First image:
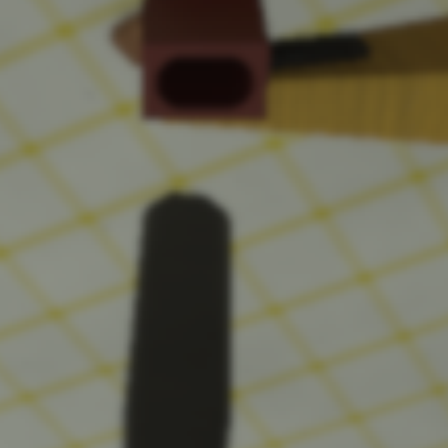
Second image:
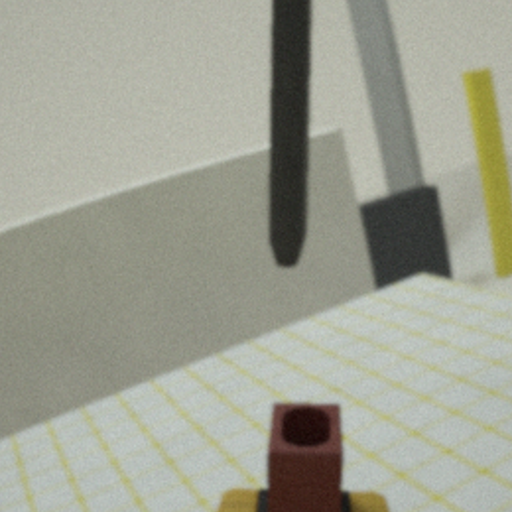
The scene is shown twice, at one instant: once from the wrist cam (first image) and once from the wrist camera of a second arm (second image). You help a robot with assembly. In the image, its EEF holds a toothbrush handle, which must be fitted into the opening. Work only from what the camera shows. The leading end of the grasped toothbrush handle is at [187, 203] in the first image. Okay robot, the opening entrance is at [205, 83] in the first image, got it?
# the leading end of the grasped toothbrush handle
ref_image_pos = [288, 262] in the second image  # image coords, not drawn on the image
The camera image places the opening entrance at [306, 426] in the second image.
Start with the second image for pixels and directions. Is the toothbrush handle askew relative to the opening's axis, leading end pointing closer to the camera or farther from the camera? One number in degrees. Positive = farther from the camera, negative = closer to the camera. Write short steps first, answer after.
If it were straight, the toothbrush handle would be seen about 74° from end-on
It's seen about 76° from end-on
Its tail end leans 76 - 74 = 2° farther from the camera, so its leading end points closer to the camera
=> -2
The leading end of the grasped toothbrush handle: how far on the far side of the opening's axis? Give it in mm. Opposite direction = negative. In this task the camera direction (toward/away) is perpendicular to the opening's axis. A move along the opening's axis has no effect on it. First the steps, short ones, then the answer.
The second image: leading end at [288, 262], opening at [306, 426]
The first image: leading end at [187, 203], opening at [205, 83]
Let g be the gap along the axis, d the offset away from the second image's camera, and s the offset to the right in the second image
s ≈ -3.3 mm
In the second image it looks 24.4 mm out along the axis: 0.87 g + 0.49 d + 0.01 s = 24.4
In the first image it looks -2.9 mm across the axis (right is positive): -1.0 d + 0.05 s = -2.9
Solving: g = 26.5 mm, d = 2.7 mm
=> 2.7
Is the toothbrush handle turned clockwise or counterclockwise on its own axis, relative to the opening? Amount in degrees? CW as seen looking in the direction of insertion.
clockwise, 6°
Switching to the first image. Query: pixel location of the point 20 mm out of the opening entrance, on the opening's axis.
[209, 152]
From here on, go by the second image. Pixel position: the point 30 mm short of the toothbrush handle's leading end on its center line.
[291, 61]
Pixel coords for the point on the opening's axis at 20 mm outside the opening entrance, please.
[309, 309]
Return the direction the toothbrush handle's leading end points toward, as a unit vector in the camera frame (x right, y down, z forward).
[-0.02, 0.94, 0.35]
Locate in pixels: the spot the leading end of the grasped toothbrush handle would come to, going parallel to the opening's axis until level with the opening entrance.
[286, 417]
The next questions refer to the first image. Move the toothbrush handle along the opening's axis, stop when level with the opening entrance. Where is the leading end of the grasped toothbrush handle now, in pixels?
[184, 105]
